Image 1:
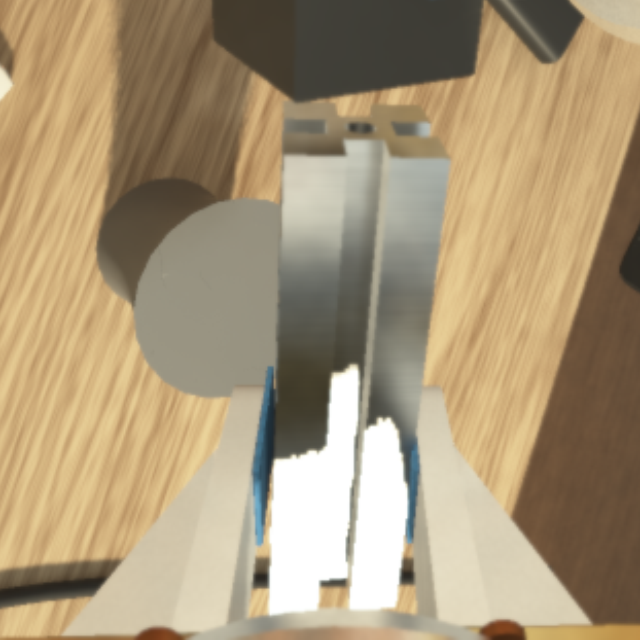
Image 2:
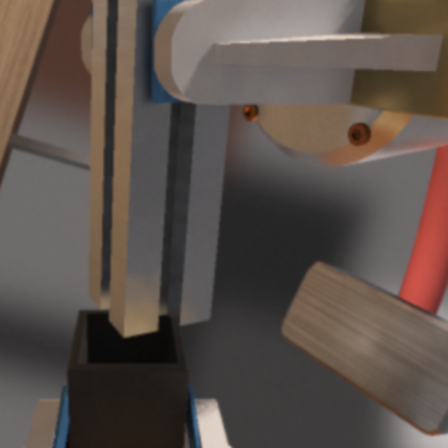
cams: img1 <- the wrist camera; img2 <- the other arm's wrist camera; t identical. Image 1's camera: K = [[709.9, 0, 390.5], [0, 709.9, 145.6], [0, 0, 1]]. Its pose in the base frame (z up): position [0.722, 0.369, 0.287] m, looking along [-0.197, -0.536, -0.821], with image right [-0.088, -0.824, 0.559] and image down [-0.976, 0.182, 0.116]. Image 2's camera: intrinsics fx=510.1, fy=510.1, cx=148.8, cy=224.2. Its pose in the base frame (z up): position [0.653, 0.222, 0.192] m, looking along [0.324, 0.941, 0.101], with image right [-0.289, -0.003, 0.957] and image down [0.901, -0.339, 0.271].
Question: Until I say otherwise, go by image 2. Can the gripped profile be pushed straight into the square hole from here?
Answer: No. Swing the gripped profile's rear end 2.3 degrees to the near side, pivoting on its leading end. Twist it 24.6 degrees clockwise, as seen from its rear end. Shift the gripped profile 4.0 mm left and 1.1 mm to the far side. Then guide it straight in.
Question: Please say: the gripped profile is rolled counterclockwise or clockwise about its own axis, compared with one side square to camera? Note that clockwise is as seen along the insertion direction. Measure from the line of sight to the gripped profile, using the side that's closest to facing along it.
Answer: Counterclockwise
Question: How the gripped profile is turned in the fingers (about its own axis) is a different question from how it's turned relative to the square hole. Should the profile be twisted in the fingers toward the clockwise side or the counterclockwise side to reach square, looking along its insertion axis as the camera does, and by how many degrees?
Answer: the counterclockwise side, 5.2 degrees
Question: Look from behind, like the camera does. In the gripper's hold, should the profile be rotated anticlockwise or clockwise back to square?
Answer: It should be rotated anticlockwise by 5.2 degrees.
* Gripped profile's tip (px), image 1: [360, 127]
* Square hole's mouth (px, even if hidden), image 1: [339, 59]
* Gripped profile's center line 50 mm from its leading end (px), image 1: [338, 424]
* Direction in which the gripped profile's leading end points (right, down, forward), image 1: [0.08, -0.93, -0.37]
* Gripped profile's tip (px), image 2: [147, 307]
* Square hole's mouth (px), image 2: [128, 336]
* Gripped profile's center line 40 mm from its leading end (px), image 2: [156, 123]
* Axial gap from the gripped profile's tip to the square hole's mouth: 8.3 mm
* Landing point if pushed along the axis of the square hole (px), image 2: [146, 339]
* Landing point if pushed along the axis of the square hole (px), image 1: [363, 67]
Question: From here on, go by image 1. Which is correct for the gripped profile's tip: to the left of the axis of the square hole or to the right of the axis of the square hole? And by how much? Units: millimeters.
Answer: Right, 3.1 mm
